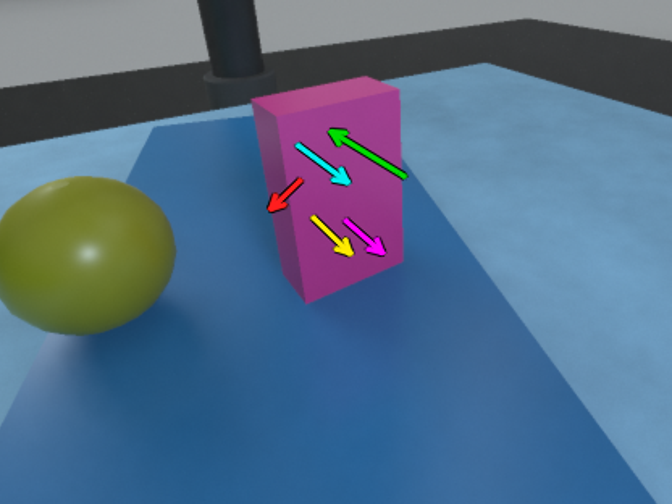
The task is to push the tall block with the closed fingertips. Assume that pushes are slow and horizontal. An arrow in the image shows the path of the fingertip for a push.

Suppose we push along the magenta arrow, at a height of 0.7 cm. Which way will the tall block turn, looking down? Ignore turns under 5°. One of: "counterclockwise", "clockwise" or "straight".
clockwise
